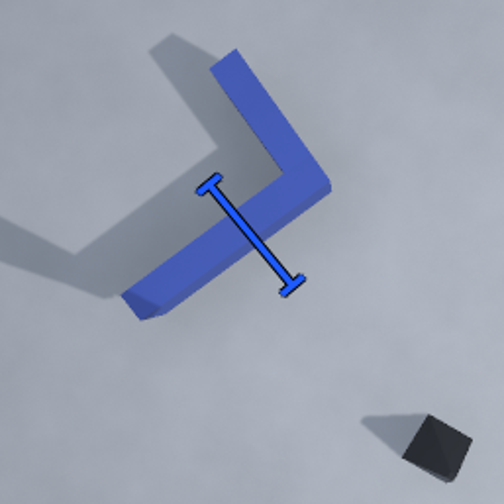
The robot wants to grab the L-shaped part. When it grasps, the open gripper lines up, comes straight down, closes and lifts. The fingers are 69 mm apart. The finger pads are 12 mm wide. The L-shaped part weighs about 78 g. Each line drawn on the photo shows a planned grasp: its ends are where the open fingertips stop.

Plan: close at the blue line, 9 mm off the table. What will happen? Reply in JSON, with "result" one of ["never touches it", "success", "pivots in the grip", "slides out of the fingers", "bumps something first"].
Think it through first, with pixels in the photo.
Open fingertips: [209, 184] and [292, 285]
Way in: clear.
The fingers overlap it by 22 mm from their tips.
Width at the pads: 15 mm
Once gripped, the pads press on it head-on.
Weight: about 78 g
Center of mass: [243, 200], 15 mm horizontally from the middle of where it's gripped
The pads can hold that.
Answer: {"result": "success"}
